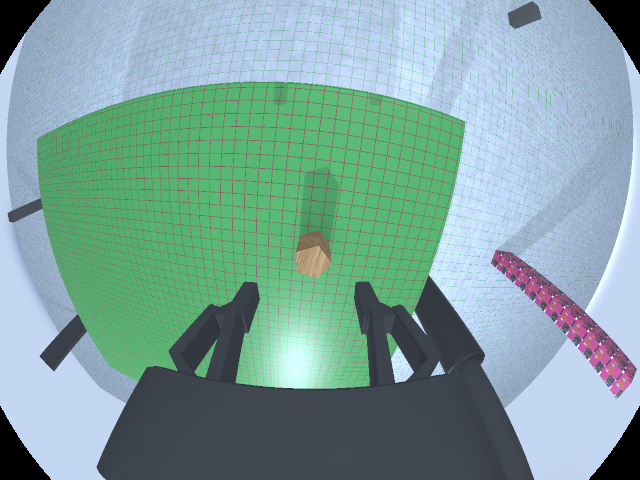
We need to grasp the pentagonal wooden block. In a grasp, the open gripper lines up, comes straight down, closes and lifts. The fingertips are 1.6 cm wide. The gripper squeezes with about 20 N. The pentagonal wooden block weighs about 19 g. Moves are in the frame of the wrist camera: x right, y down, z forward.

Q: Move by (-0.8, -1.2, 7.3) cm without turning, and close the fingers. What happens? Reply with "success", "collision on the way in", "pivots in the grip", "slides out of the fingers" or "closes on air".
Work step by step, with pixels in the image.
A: Open fingertips: (269, 264) and (336, 264)
Their height above the table: 1.5 cm
Way in: clear.
The fingers overlap it by 2.5 cm from their tips.
They meet a corner or a slope.
That's too steep for friction to hold.
Answer: slides out of the fingers
